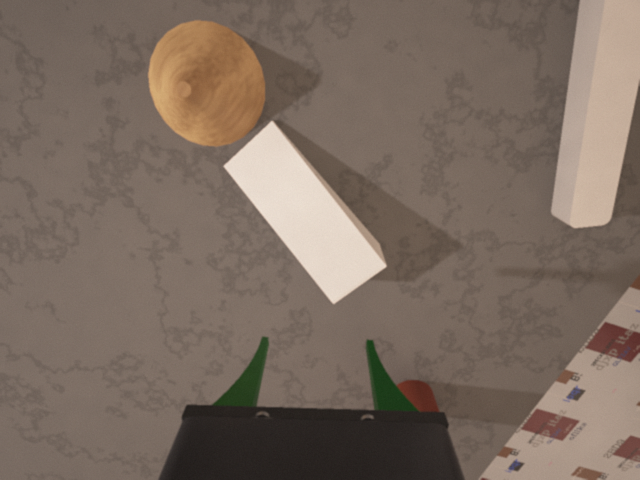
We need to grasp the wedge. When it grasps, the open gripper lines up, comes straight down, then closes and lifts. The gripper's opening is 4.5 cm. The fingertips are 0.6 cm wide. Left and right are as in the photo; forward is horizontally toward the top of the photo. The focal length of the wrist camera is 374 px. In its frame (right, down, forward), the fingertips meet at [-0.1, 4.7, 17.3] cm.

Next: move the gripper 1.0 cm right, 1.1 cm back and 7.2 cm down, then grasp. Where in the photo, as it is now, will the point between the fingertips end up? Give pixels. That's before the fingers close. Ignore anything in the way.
[334, 284]

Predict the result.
A finger catches its edge, and pushes it aside.

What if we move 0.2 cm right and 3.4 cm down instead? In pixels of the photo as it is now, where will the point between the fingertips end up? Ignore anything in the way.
[321, 301]

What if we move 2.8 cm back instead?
[317, 388]
